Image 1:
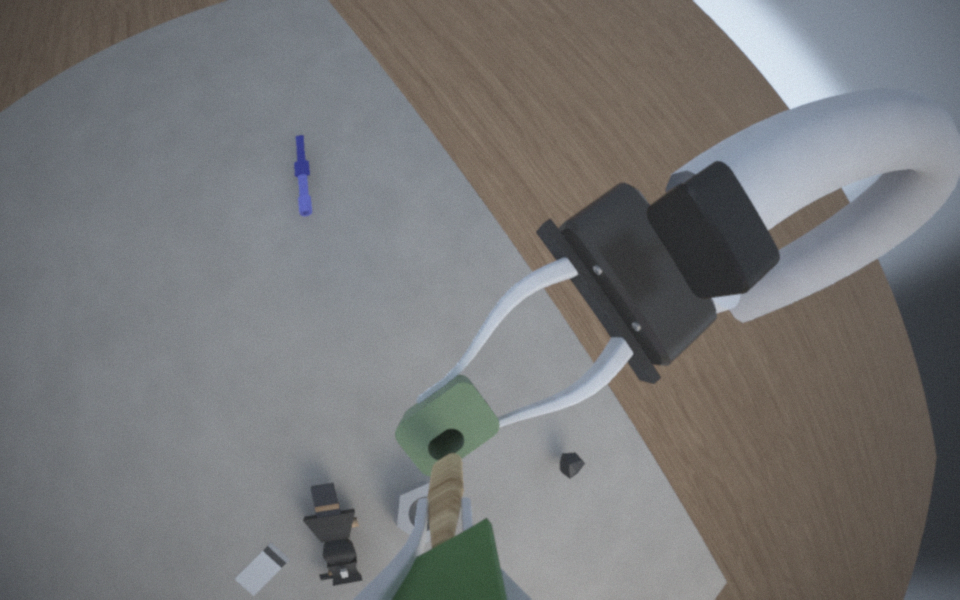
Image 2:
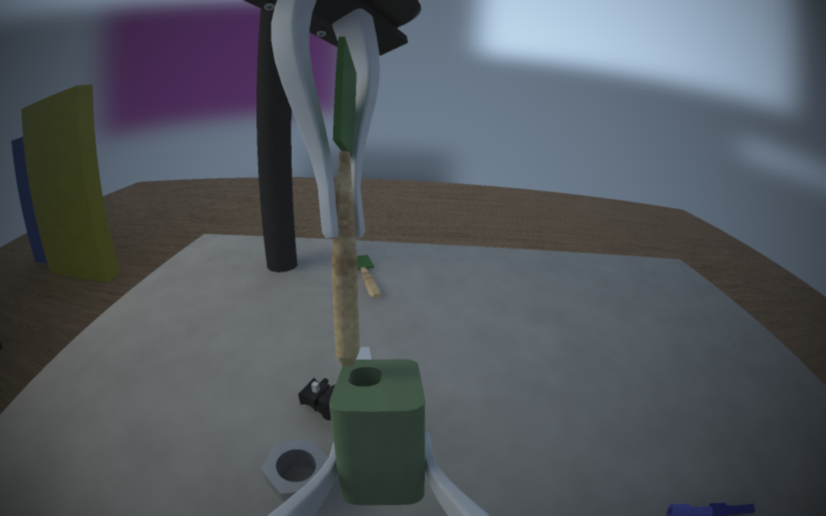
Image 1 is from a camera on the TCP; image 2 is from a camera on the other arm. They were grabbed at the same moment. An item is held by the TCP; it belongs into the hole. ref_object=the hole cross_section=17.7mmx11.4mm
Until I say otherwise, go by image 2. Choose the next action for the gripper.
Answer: Tilt the item's tail end 2.0° nearer to the camera, pivoting on its leading end. Turn it 2.5° anticlockwise, as seen from its tail end. Shift the item 5.7 mm to the right and 4.7 mm nearer to the camera. Then slide it straight in.
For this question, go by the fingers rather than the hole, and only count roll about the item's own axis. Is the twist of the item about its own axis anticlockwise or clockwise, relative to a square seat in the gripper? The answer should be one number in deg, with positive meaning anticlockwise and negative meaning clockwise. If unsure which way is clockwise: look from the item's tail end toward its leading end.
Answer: 31.8
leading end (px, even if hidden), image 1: (447, 462)
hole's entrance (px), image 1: (446, 444)
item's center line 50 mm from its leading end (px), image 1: (444, 509)
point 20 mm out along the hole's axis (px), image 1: (446, 457)
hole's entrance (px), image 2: (365, 376)
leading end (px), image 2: (348, 362)
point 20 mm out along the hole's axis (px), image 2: (362, 322)
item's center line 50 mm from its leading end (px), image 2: (344, 223)
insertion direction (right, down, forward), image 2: [0.01, 1.00, 0.07]
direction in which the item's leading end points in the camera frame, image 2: [0.01, 1.00, 0.04]
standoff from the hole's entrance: 3.8 mm
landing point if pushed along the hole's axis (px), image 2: (349, 371)
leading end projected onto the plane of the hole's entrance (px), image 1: (447, 460)
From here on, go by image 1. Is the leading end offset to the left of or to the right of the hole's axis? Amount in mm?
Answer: right, 0.3 mm
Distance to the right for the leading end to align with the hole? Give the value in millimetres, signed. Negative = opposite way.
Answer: -0.3
